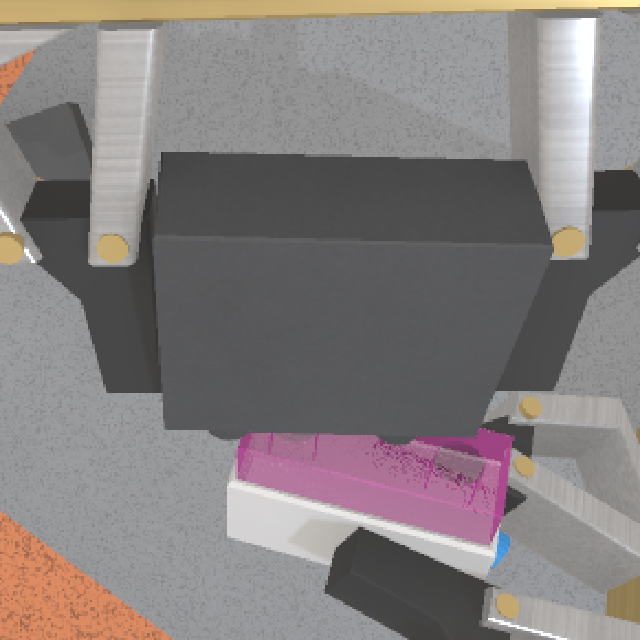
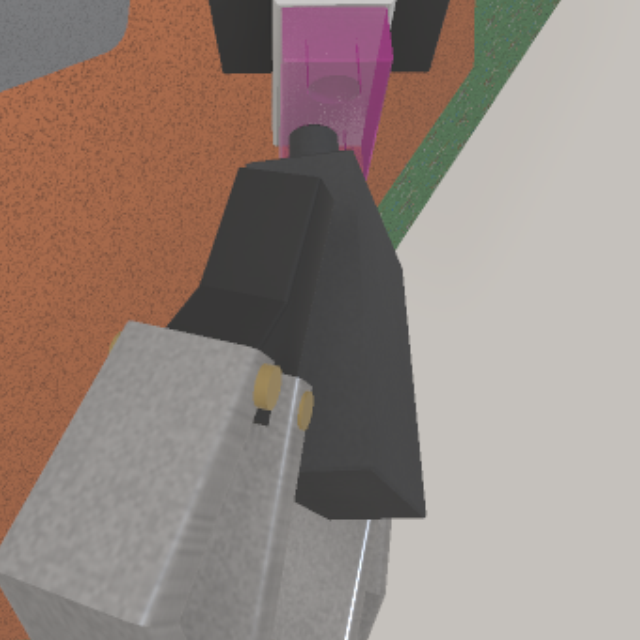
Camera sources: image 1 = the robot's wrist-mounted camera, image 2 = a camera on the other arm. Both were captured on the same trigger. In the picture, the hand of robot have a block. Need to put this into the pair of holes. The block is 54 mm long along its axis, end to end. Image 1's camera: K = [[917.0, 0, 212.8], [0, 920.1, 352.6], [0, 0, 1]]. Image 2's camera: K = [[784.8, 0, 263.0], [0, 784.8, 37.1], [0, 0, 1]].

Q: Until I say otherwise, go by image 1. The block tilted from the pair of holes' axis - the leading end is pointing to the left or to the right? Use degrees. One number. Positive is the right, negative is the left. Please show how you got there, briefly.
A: Leading end at x=311, y=424
50 mm back along its center line: x=345, y=218
If it were straight, that would be at x=337, y=220
The difference has a component of 7.4 px to the right
At about 7.33 px/mm, that's 7.4 / 7.33 = 1.0 mm
Its tail end leans asin(1.0 / 50) = 1° that way, so its leading end points to the left
So: -1

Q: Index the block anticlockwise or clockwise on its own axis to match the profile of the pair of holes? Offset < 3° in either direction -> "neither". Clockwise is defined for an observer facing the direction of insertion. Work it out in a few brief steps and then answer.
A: Across its leading end, its midline runs from x=205, y=421 to x=418, y=427
Matched to the pair of holes, that would run from x=210, y=398 to x=417, y=452
So it's rolled about 16° anticlockwise
So: Clockwise

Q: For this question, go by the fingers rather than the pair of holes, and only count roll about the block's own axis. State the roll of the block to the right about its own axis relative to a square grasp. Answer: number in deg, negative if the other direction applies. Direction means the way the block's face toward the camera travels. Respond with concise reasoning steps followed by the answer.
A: Across its leading end, its midline runs from x=205, y=421 to x=418, y=427
Square in the fingers, that would run from x=205, y=421 to x=418, y=427
So it's rolled about 0°
So: 0

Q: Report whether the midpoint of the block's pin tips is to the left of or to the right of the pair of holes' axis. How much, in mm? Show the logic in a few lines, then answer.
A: Leading end at x=311, y=424, pair of holes at x=375, y=441
Gap along the axis ≈ 1.9 mm
Pushed straight in, it lands at x=311, y=430
Its miss has a component of 65.7 px to the left
Scale that way ≈ 5.6 px/mm
Offset = 65.7 / 5.6 = 11.7 mm
So: Left, 11.7 mm
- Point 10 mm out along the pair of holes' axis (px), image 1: x=383, y=410
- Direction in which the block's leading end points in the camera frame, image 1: [-0.01, 0.63, 0.78]
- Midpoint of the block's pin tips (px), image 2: x=331, y=173
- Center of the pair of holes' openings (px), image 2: x=329, y=134
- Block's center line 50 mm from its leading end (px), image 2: x=344, y=469
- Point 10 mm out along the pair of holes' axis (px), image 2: x=332, y=185
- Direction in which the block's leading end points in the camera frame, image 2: [0.01, -0.80, 0.60]
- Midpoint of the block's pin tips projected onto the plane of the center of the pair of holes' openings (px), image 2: x=331, y=164

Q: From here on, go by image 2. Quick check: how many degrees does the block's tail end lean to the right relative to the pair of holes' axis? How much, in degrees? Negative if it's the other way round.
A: -1
